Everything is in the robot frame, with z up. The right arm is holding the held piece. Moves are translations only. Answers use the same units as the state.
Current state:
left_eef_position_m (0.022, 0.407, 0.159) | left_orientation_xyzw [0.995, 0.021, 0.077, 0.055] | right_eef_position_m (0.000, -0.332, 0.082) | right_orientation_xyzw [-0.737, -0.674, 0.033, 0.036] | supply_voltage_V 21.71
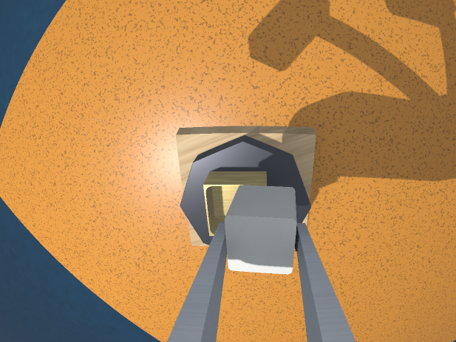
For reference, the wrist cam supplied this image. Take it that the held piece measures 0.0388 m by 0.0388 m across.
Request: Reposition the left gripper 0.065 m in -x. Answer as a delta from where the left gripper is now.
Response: (-0.065, 0.000, 0.000)
